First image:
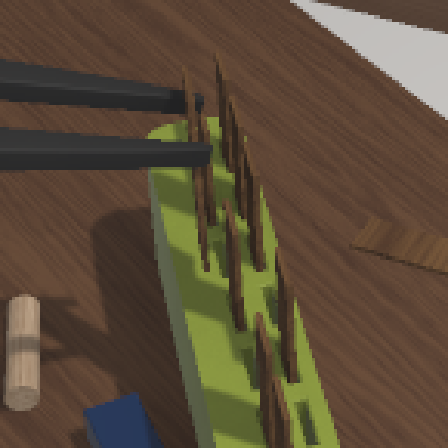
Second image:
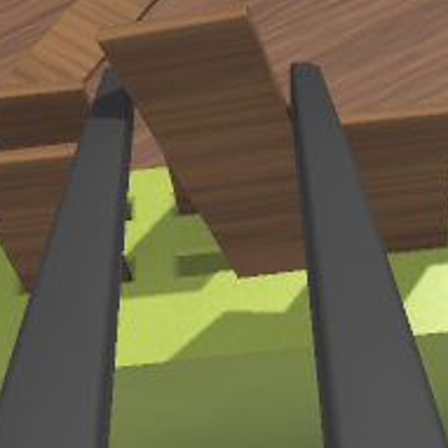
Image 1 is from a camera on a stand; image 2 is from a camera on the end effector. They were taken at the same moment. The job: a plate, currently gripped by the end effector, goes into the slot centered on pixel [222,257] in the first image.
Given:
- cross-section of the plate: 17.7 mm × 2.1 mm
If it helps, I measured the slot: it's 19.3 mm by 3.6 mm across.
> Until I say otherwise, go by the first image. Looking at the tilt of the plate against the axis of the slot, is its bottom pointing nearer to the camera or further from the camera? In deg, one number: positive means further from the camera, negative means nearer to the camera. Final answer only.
-9

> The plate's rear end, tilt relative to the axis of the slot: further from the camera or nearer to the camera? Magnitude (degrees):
9° further

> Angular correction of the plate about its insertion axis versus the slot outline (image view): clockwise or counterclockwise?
counterclockwise

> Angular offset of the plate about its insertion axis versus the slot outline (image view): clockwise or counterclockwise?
clockwise

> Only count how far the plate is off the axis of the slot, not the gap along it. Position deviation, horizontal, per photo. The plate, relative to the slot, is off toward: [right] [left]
Left

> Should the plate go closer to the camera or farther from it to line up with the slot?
Farther
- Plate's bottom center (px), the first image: [204, 257]
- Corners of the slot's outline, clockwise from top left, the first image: [212, 239], [223, 238], [233, 274], [222, 276]
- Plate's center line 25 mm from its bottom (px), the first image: [198, 191]
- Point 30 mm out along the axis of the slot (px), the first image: [217, 187]
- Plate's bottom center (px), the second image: [293, 265]
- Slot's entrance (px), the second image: [233, 257]
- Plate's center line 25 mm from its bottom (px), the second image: [255, 190]
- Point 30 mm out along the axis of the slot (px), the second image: [214, 167]
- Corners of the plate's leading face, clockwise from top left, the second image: [238, 267], [348, 252], [349, 264], [238, 279]
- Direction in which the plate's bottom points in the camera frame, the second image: [0.26, 0.63, 0.73]
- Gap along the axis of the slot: 9.7 mm
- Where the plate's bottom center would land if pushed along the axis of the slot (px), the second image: [296, 292]
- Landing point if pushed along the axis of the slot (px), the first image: [206, 280]

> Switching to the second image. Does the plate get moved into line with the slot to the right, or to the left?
left

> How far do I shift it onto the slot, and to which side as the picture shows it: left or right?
9.3 mm to the left
